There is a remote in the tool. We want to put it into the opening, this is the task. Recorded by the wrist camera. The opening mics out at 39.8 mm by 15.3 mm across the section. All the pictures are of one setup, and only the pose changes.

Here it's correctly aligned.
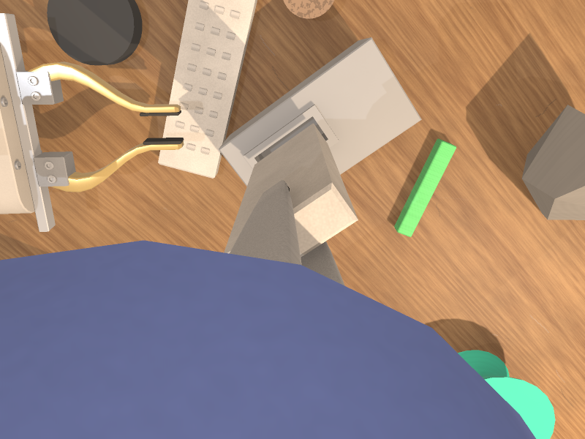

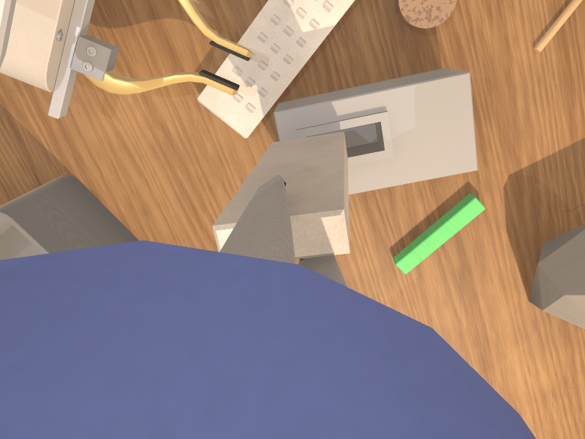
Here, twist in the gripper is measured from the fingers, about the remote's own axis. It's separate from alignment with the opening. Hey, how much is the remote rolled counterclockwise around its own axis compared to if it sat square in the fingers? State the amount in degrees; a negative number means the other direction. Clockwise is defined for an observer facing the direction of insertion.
-26
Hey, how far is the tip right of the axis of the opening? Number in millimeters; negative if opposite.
-18.7
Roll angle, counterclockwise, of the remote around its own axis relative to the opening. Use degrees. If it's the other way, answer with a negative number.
-2
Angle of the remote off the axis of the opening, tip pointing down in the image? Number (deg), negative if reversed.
-1
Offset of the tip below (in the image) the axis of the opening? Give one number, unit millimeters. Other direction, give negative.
2.4
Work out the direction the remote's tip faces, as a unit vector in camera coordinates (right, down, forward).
[0.10, -0.35, 0.93]
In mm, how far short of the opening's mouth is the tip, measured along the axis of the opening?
Hard to tell when looking along the axis: probably 0 to 12 mm. A side view would settle it.

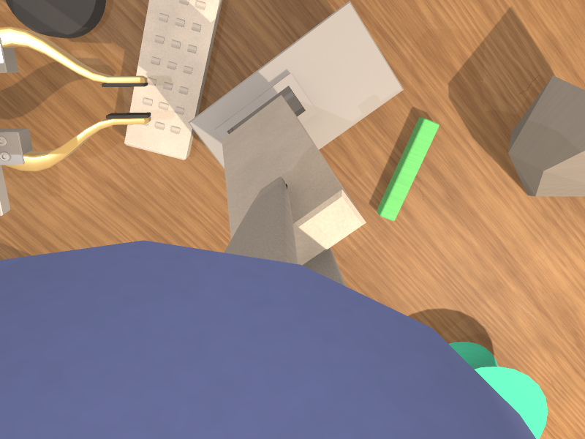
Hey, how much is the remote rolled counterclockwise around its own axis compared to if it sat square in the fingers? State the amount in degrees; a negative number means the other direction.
1
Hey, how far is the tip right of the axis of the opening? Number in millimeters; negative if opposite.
-3.7
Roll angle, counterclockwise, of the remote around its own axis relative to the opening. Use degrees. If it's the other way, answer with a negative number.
1
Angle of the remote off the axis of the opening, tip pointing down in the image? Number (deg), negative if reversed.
-9
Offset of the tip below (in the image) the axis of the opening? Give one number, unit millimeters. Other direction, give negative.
2.6
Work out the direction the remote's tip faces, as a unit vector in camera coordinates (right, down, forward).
[-0.16, -0.45, 0.88]
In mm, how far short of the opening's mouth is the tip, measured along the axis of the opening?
Hard to tell when looking along the axis: probably 0 to 14 mm. A side view would settle it.

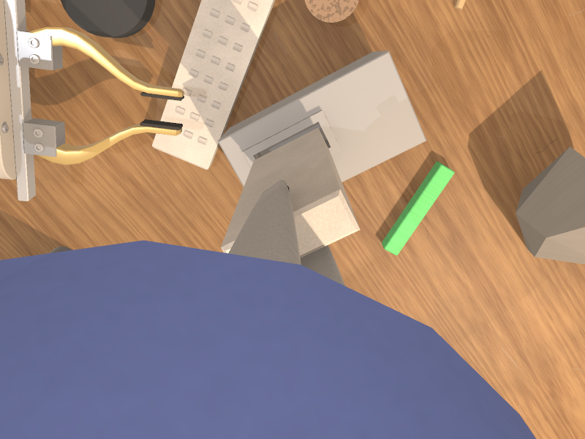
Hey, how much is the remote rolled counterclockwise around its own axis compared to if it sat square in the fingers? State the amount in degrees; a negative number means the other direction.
-8
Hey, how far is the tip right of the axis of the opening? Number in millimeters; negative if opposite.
-0.2
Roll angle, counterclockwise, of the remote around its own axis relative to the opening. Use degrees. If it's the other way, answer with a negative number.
0
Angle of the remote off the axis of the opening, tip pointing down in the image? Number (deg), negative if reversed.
0
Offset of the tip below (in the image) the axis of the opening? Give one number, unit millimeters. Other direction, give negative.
0.3
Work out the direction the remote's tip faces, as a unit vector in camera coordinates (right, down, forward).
[0.00, -0.32, 0.95]
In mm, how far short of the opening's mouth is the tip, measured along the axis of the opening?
Hard to tell when looking along the axis: probably 0 to 18 mm. A side view would settle it.

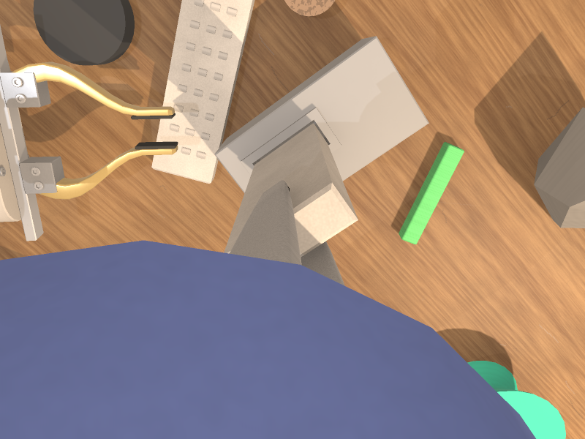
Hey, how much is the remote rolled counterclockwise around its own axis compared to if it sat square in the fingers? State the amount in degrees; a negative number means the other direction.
0
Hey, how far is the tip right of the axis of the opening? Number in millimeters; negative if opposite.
-0.1
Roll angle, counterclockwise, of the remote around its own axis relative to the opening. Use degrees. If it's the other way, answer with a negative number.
0
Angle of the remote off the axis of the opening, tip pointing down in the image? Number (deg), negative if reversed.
0
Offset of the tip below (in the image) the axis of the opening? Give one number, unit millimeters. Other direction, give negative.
0.0
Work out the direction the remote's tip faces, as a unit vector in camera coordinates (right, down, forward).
[0.00, -0.33, 0.95]
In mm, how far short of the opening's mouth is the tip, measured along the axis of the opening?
Hard to tell when looking along the axis: probably 0 to 9 mm. A side view would settle it.
